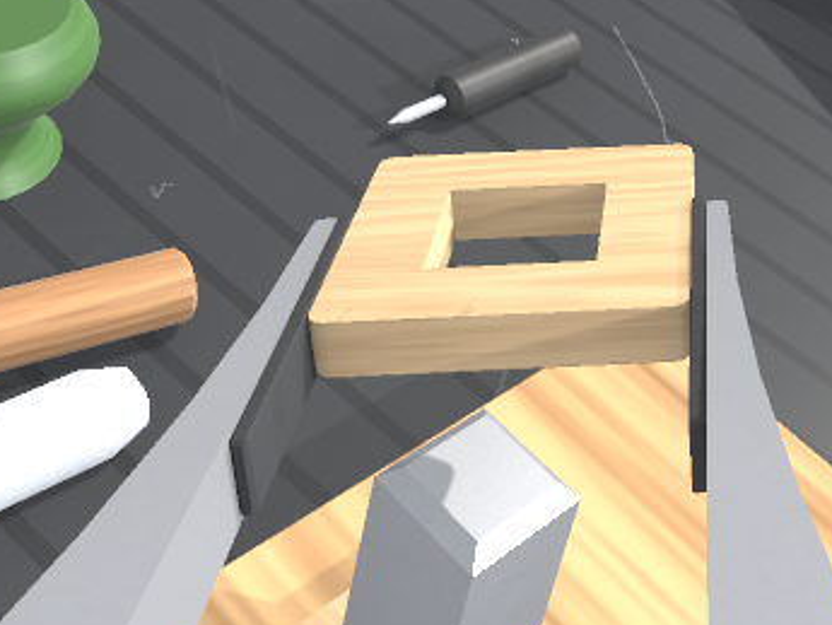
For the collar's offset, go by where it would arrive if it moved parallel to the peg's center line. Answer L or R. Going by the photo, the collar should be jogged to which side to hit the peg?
R
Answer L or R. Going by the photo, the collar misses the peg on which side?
L
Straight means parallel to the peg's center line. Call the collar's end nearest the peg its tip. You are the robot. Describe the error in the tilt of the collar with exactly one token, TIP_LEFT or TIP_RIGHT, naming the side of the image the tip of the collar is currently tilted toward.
TIP_RIGHT
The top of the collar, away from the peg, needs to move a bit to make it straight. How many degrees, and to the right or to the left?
18° to the right
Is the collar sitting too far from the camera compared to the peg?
Yes
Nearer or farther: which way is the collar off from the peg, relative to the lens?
Farther
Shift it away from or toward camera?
Toward
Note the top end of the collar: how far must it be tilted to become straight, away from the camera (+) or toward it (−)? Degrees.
-12°
